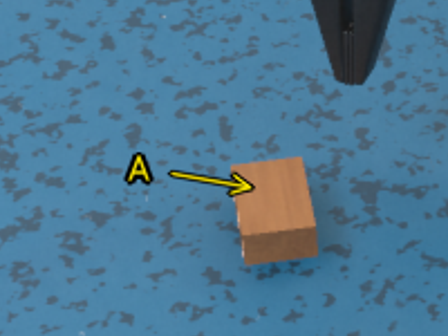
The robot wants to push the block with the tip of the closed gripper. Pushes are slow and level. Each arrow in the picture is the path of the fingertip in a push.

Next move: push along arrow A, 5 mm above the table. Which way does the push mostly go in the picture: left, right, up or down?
right

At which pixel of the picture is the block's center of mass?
(273, 210)

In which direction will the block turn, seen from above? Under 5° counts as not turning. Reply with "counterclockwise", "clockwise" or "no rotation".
clockwise
